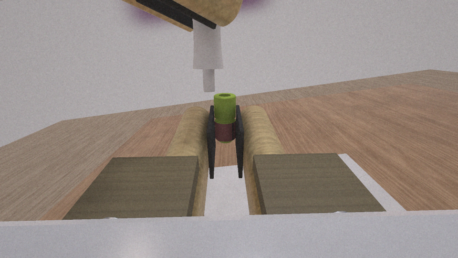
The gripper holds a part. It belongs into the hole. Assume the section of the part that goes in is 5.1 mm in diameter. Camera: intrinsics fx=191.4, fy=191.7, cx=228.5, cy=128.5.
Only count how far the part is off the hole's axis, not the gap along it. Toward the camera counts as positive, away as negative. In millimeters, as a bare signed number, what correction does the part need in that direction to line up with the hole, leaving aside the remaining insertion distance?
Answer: -4
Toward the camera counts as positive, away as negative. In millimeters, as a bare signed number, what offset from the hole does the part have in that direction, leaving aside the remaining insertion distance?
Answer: 4
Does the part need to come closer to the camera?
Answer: No.
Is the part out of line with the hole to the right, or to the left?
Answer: left
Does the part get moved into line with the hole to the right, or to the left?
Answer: right
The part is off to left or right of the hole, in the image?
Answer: Left
